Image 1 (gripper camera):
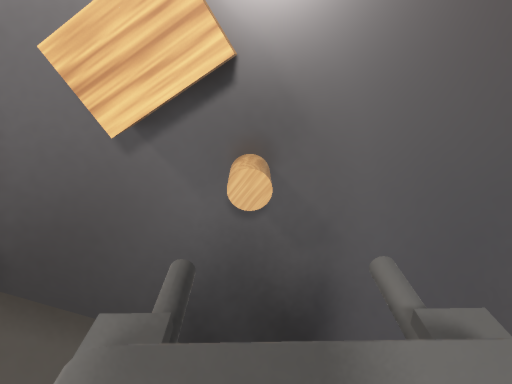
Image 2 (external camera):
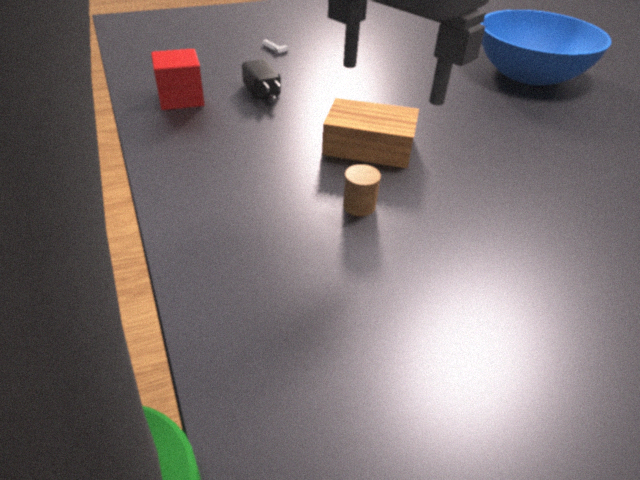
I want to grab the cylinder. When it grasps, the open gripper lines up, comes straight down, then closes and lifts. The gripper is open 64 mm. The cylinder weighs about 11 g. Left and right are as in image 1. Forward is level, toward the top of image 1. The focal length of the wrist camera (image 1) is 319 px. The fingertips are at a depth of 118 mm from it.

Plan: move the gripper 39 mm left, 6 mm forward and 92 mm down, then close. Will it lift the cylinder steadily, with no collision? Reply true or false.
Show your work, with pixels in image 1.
Open fingertips: [157, 172] and [259, 171]
Their height above the table: 18 mm
Way in: a finger hits the cylinder at [261, 180].
Answer: false

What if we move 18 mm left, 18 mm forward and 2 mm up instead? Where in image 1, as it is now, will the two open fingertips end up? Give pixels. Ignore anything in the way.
[139, 228] and [325, 225]

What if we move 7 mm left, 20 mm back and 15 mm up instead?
[172, 343] and [353, 340]

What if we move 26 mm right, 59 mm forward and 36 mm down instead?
[263, 94] and [421, 92]

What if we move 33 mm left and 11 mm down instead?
[117, 252] and [276, 250]
